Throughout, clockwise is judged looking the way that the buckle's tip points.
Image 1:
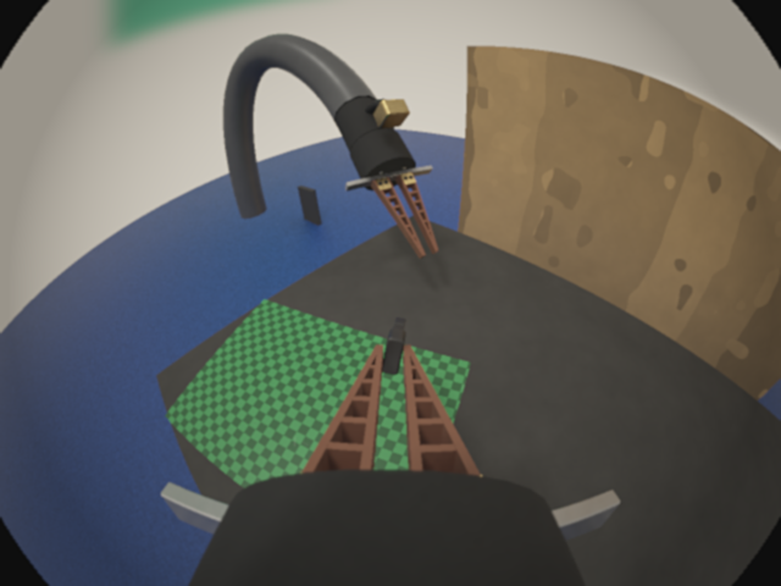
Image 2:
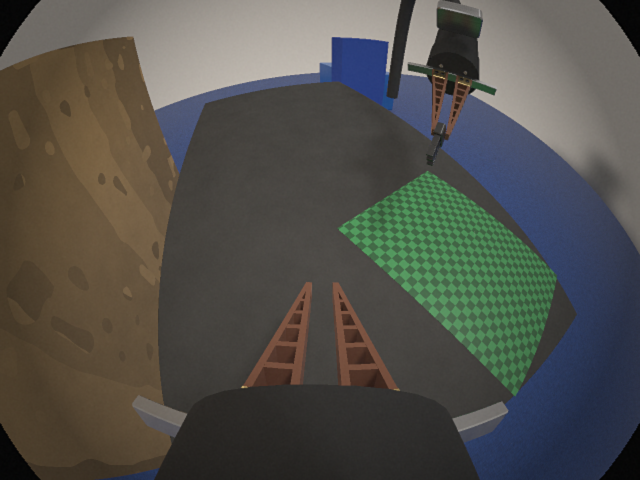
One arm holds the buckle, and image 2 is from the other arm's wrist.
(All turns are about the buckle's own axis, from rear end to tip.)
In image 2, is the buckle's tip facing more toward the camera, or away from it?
Toward

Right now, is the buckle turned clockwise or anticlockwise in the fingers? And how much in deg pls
9 degrees clockwise

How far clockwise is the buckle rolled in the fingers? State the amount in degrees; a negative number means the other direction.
9
